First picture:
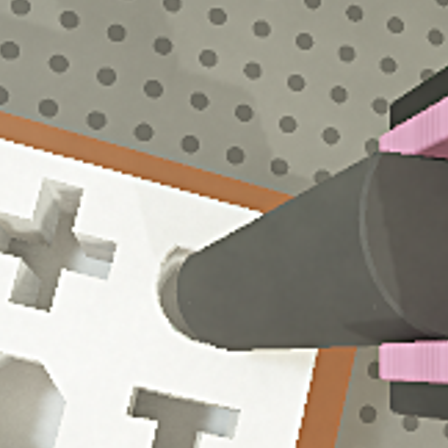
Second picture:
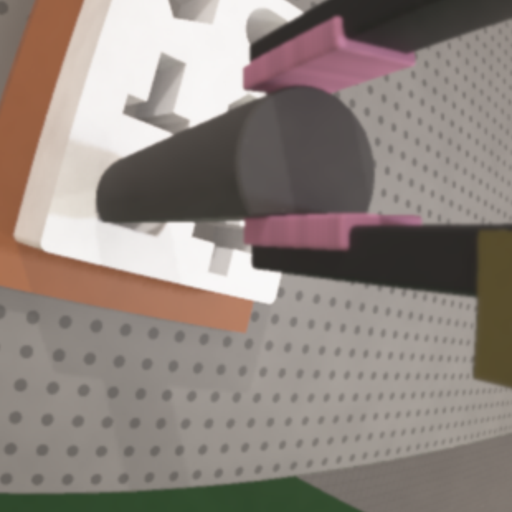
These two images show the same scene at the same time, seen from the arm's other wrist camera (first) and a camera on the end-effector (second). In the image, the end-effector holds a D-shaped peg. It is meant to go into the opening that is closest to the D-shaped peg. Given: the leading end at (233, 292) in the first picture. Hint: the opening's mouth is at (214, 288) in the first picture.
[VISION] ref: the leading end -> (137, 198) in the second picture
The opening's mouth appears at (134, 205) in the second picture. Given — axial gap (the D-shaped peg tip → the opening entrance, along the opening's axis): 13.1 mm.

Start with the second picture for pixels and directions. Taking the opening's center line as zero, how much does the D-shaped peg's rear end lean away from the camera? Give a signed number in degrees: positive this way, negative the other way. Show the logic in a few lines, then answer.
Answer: If it were straight, the D-shaped peg would be seen about 28° from end-on
It's seen about 17° from end-on
Its rear end leans 28 - 17 = 11° nearer to the camera, so its leading end points further from the camera
Answer: -11
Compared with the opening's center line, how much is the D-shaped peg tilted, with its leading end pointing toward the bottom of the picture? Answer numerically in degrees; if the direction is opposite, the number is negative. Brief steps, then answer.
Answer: Leading end at (137, 198)
50 mm back along its center line: (177, 191)
If it were straight, that would be at (201, 201)
The difference has a component of 8.9 px toward the top of the picture
At about 2.72 px/mm, that's 8.9 / 2.72 = 3.3 mm
Its rear end leans asin(3.3 / 50) = 4° that way, so its leading end points toward the bottom of the picture
Answer: 4
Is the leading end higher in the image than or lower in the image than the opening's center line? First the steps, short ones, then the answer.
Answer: Leading end at (137, 198), opening at (134, 205)
Gap along the axis ≈ 13.1 mm
Pushed straight in, it lands at (124, 197)
Its miss has a component of 7.1 px toward the top of the picture
Scale that way ≈ 2.13 px/mm
Offset = 7.1 / 2.13 = 3.3 mm
Answer: higher
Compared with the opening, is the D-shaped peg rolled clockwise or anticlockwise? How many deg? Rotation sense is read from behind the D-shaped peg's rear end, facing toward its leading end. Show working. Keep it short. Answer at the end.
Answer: Across its leading end, its midline runs from (137, 230) to (137, 165)
Matched to the opening, that would run from (129, 229) to (145, 167)
So it's rolled about 14° anticlockwise
Answer: 14° anticlockwise
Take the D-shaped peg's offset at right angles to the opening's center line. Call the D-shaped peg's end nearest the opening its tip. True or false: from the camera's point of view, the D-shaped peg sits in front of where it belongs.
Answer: True
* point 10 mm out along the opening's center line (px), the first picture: (216, 283)
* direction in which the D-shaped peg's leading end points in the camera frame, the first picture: [-0.39, 0.00, 0.92]
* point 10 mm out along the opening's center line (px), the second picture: (144, 206)
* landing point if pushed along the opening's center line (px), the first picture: (230, 298)
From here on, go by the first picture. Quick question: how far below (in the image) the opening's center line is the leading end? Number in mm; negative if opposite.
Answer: 3.4
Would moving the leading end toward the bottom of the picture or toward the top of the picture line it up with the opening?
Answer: up
